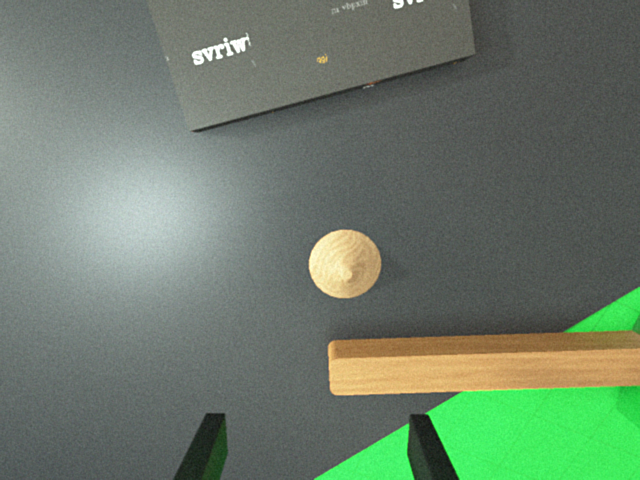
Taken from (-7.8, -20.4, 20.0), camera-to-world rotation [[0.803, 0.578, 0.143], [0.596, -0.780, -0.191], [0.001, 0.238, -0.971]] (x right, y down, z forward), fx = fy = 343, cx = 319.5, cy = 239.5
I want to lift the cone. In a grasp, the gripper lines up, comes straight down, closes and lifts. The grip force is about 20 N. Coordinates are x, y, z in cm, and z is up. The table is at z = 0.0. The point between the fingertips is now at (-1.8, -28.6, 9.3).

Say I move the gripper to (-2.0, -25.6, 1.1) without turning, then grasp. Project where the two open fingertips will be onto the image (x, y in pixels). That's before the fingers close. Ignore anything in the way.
(287, 289) and (402, 289)

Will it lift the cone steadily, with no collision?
No
